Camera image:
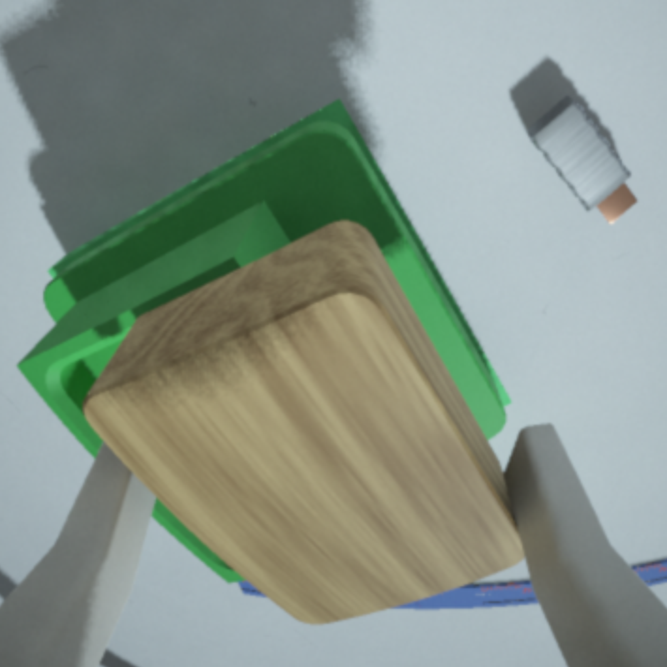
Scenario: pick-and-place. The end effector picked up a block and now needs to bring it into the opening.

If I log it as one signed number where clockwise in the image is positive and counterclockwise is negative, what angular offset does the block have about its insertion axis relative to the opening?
2°
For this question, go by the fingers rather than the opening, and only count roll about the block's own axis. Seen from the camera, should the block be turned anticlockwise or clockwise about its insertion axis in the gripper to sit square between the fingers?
Clockwise
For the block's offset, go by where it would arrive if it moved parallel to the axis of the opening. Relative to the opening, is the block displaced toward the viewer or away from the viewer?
Toward the viewer
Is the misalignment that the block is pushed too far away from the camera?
No
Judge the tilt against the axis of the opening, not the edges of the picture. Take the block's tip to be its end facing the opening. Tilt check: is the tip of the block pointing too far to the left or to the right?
left
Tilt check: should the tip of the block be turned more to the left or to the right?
right
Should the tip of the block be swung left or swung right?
It should be swung right.
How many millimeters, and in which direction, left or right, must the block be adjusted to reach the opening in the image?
16 mm, left
